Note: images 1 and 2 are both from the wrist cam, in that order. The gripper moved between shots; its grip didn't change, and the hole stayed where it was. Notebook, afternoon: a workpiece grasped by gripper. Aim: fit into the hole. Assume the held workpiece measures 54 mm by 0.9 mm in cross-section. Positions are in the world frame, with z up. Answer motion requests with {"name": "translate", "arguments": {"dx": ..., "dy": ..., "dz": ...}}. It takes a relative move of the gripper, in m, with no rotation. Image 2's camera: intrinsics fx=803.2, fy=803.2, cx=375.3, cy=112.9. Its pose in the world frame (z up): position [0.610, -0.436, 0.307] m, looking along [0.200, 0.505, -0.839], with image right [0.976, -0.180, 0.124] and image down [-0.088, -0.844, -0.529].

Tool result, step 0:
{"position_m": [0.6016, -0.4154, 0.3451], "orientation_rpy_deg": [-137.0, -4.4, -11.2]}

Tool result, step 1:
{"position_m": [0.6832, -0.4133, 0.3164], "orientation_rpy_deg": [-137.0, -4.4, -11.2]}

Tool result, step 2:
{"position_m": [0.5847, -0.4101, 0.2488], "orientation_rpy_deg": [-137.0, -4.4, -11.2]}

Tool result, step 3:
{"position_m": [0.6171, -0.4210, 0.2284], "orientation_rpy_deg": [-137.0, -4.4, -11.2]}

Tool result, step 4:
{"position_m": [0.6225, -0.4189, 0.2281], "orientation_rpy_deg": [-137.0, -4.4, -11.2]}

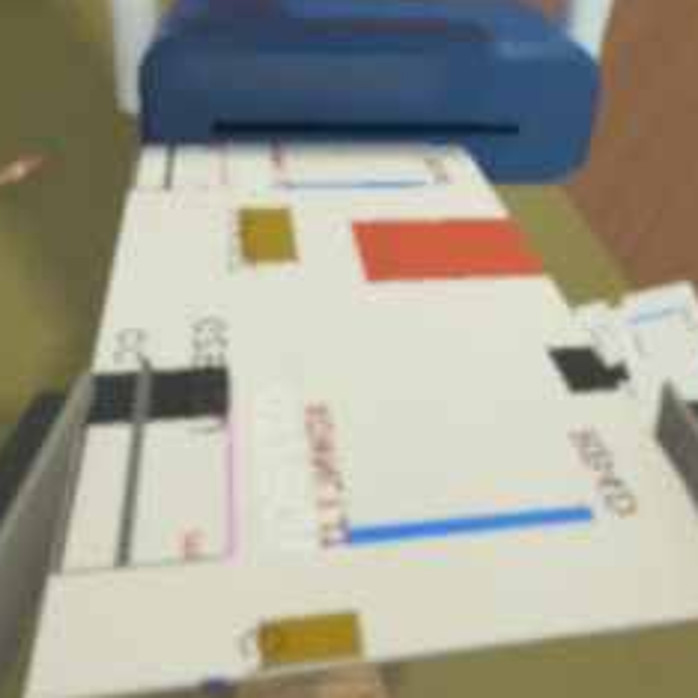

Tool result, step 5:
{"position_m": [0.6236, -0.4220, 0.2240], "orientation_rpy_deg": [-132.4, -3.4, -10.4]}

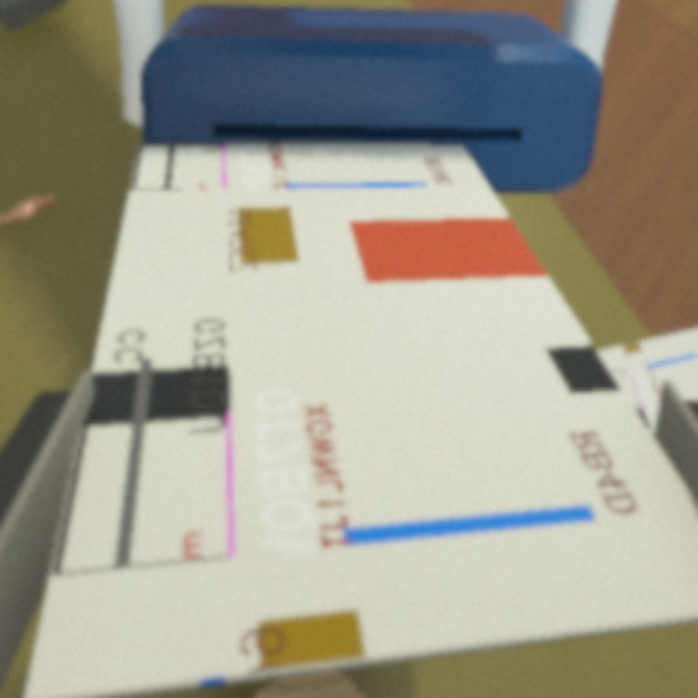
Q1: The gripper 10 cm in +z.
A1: {"name": "translate", "arguments": {"dx": 0.0000, "dy": 0.0000, "dz": 0.1000}}
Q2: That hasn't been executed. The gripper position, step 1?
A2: [0.6832, -0.4133, 0.3164]
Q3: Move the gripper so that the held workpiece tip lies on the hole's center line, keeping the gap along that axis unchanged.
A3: {"name": "translate", "arguments": {"dx": 0.0114, "dy": -0.0019, "dz": 0.0001}}
